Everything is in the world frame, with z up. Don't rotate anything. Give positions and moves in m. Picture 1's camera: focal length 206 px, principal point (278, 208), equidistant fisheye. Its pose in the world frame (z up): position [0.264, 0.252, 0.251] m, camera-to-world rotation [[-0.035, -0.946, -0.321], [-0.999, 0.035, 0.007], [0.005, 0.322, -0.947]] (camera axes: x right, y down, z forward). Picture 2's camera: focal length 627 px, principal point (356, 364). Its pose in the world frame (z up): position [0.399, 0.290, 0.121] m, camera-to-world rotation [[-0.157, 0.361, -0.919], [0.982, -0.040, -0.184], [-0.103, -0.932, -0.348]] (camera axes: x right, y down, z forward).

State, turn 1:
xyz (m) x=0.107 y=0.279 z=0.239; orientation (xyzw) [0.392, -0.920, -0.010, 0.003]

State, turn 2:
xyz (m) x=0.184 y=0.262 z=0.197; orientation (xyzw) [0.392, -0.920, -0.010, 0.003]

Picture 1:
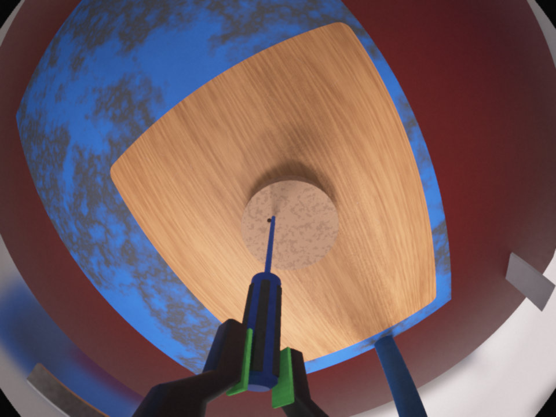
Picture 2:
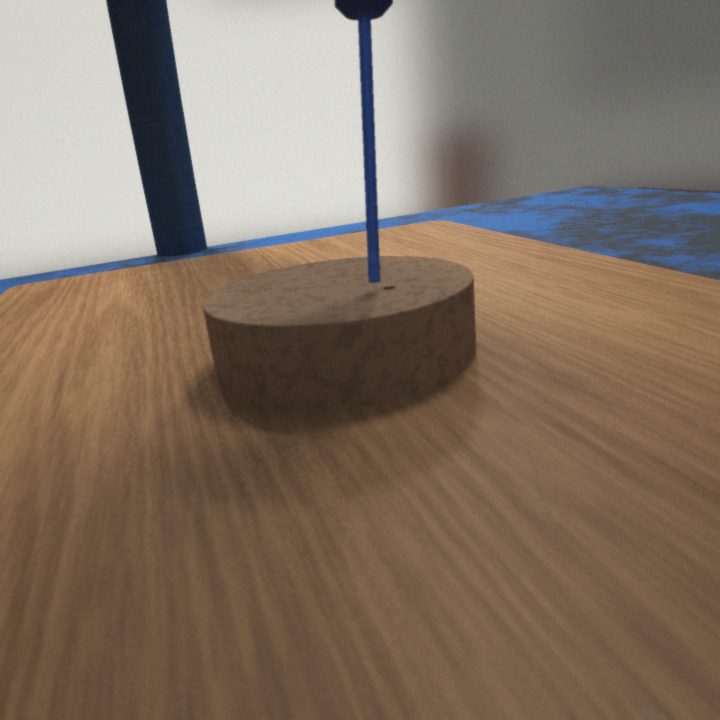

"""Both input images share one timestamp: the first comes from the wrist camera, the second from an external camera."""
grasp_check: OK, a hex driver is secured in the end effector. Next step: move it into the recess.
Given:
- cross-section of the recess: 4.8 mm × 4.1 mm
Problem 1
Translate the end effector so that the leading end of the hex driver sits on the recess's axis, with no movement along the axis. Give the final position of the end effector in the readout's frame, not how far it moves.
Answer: x=0.180 y=0.266 z=0.197
